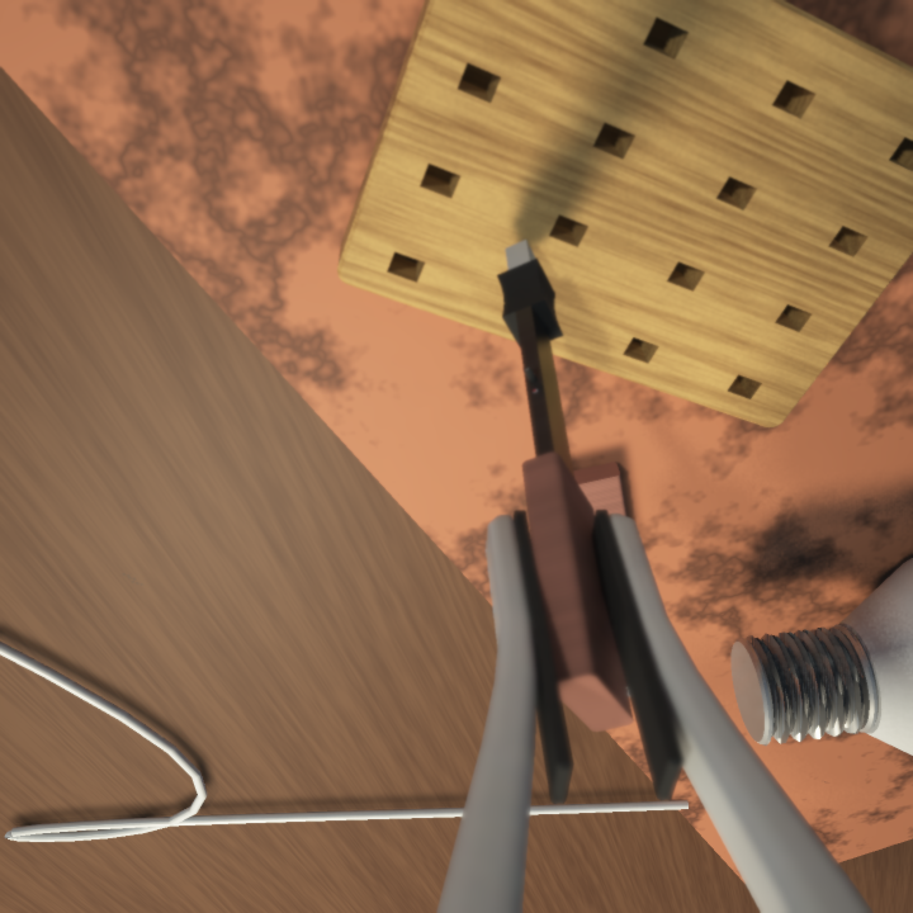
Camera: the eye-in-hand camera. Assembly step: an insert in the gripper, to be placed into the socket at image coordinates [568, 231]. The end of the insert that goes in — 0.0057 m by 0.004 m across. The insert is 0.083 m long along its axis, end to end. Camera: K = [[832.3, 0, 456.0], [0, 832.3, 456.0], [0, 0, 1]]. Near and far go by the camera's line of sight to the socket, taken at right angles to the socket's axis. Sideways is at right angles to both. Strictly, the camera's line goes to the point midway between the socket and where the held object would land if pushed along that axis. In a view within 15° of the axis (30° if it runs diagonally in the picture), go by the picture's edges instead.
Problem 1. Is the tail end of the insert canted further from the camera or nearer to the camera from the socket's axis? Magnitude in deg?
11° further
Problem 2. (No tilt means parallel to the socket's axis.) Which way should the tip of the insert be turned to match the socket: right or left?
Left
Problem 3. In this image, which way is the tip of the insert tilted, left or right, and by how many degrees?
Right, 5 degrees
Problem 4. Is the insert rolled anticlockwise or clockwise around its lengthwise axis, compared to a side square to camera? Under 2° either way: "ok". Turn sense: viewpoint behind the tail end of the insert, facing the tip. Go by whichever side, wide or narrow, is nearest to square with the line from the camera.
anticlockwise
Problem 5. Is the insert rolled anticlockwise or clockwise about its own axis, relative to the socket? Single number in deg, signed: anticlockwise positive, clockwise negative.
-41
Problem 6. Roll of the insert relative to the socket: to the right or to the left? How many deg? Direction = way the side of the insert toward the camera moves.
41° right
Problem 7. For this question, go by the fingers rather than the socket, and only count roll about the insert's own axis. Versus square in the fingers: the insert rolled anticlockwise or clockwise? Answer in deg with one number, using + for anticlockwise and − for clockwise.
29
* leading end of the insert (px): (521, 255)
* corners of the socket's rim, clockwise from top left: (559, 214), (588, 226), (577, 247), (548, 236)
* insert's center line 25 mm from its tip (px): (537, 351)
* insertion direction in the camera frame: [-0.06, -0.60, 0.80]
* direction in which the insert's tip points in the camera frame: [-0.05, -0.76, 0.65]
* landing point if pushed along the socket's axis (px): (519, 247)
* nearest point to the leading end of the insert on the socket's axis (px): (572, 238)
